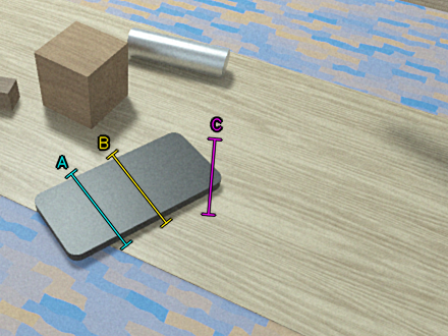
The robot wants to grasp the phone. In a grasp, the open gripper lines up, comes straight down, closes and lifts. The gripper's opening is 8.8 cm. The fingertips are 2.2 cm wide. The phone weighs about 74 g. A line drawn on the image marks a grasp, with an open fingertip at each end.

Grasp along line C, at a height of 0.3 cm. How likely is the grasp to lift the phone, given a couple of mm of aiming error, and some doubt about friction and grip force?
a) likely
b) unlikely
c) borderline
b
